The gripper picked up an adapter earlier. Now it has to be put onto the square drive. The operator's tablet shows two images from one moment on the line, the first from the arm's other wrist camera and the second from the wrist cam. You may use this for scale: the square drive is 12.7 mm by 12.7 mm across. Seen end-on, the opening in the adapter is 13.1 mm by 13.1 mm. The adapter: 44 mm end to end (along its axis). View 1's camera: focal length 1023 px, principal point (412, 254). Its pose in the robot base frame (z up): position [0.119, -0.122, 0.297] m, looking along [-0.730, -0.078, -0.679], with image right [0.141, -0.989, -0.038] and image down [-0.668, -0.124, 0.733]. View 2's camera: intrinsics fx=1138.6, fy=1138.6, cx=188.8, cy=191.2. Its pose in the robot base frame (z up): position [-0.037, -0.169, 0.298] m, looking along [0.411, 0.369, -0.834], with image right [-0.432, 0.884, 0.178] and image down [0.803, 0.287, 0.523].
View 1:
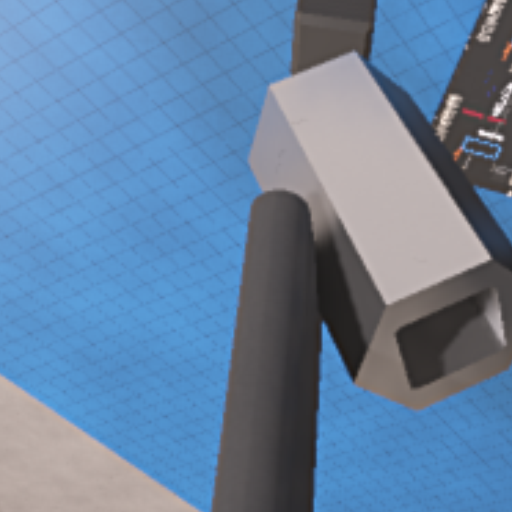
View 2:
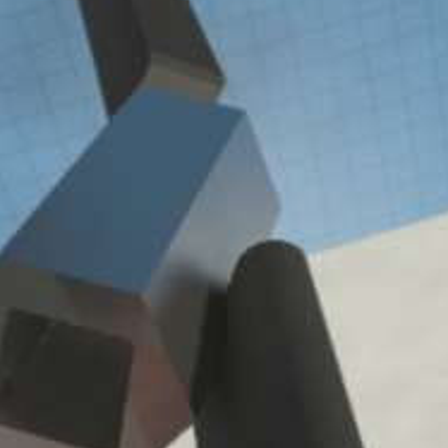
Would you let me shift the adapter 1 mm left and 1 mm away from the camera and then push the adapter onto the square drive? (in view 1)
No. Swing the adapter's rear end 24.5° left and 5.9° away from the camera, pivoting on its leading end. Roll it 17.7° clockwise, as seen from its rear end. Then make that move, and push it straight on.
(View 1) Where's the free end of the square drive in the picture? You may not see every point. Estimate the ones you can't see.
(330, 55)
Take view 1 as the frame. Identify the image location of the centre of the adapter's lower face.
(329, 126)
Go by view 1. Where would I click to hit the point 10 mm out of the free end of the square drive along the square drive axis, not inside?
(324, 94)
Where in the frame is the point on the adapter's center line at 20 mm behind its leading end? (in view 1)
(379, 213)
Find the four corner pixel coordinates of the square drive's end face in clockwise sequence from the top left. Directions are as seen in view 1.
(299, 23), (367, 32), (360, 86), (295, 77)
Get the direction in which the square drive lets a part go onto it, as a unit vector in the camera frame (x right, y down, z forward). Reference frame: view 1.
[0.04, -0.73, 0.68]
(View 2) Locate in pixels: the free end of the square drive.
(169, 106)
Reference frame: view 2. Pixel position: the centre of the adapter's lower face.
(179, 180)
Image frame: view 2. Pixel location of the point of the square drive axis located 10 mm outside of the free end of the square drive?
(181, 142)
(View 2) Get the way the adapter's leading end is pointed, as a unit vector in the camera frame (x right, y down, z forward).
[0.24, -0.42, 0.88]
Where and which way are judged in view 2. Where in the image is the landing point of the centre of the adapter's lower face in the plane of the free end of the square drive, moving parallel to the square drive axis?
(156, 110)
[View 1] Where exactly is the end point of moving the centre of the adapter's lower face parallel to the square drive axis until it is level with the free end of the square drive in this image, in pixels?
(340, 50)
